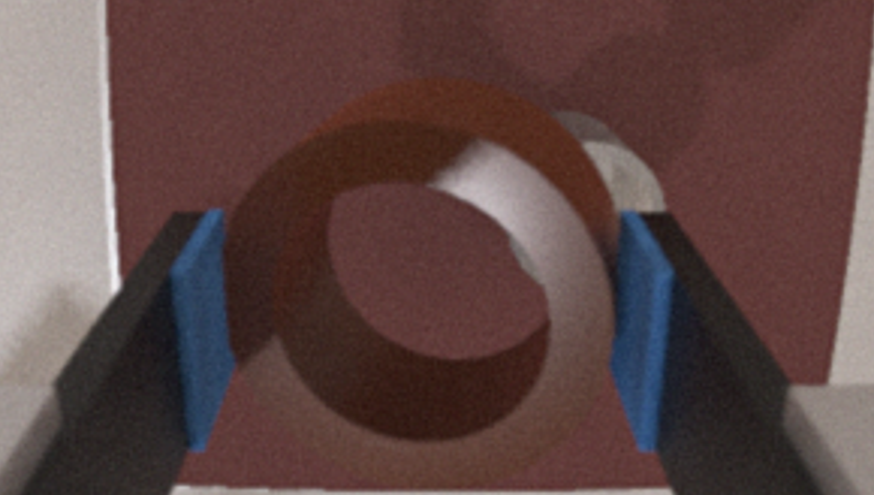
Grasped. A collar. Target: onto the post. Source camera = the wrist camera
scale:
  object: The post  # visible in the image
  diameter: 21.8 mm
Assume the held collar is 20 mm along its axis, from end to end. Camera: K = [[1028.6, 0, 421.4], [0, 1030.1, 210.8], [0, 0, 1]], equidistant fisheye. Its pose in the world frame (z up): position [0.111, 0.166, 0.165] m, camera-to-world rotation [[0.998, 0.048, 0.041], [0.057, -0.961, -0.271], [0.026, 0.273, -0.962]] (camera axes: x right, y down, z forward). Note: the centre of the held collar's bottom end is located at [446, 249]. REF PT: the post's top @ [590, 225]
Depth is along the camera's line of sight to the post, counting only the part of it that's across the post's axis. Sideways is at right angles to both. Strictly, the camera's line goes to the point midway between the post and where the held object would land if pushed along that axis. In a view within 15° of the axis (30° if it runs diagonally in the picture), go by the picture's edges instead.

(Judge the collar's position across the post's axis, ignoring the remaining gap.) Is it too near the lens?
Yes
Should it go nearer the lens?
No
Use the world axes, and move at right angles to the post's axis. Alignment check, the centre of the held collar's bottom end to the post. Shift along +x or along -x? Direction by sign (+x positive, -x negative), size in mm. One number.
+20.0
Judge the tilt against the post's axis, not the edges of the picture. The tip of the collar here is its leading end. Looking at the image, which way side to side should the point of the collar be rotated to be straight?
Left
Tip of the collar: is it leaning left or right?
Right.
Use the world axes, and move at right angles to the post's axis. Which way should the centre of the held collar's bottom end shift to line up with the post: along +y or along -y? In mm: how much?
-y, 0.3 mm
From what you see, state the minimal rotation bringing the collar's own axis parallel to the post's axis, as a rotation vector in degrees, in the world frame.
[-5, 14, 0]
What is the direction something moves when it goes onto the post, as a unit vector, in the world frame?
[0.00, 0.00, -1.00]
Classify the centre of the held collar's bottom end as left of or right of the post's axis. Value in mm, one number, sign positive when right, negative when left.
-17.9
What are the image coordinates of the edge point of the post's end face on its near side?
[567, 165]
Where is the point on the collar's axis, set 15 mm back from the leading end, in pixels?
[417, 301]
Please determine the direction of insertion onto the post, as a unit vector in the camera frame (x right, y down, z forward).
[-0.03, -0.27, 0.96]
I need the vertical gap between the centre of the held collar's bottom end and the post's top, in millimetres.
14.0 mm
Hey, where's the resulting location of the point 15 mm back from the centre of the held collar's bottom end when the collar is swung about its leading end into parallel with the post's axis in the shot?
[453, 293]
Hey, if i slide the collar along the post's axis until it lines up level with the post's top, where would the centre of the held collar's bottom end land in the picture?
[441, 216]
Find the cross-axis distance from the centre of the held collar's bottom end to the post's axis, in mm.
20.0 mm
